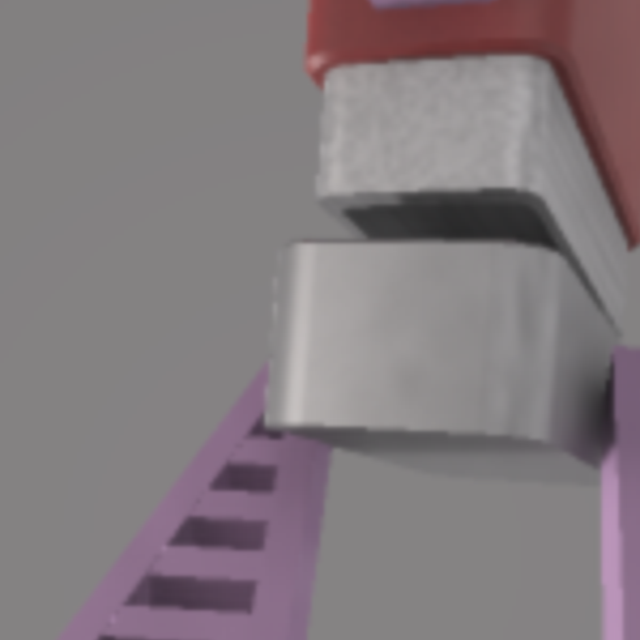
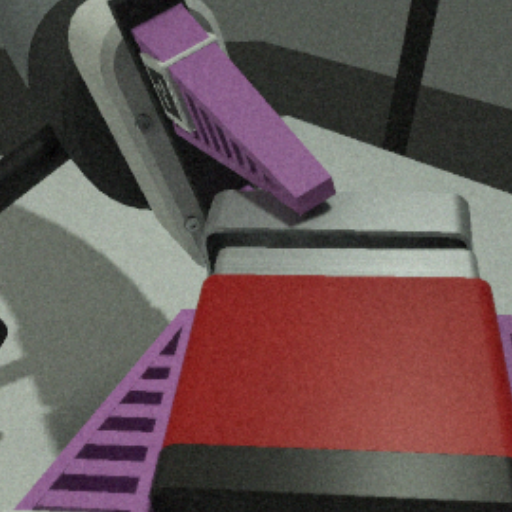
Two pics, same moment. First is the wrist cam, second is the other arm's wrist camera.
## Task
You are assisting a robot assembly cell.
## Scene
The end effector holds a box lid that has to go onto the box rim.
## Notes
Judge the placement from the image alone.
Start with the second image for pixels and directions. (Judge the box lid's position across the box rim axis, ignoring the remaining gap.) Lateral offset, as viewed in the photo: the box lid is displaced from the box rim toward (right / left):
Left
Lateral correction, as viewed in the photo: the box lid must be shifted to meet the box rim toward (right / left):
Right
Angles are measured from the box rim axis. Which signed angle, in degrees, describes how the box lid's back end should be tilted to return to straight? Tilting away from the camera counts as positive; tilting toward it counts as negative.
+2°
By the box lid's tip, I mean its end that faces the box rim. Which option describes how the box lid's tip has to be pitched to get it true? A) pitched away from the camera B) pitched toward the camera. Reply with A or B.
B
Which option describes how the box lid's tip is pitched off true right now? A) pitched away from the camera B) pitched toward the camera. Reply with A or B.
A
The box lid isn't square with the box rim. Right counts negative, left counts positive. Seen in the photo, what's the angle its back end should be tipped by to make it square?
2°
